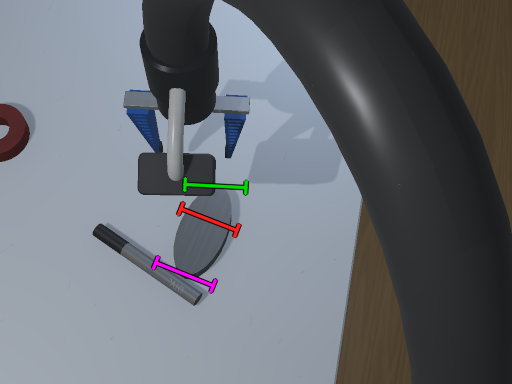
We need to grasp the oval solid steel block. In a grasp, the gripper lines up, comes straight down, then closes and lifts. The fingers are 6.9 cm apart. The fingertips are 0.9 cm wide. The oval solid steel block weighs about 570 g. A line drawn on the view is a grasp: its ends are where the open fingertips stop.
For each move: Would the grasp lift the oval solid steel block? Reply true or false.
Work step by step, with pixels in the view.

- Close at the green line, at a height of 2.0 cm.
Open fingertips: (185, 184) and (245, 187)
Way in: clear.
Between the pads: nothing. They close 0.4 cm short of it.
Answer: false
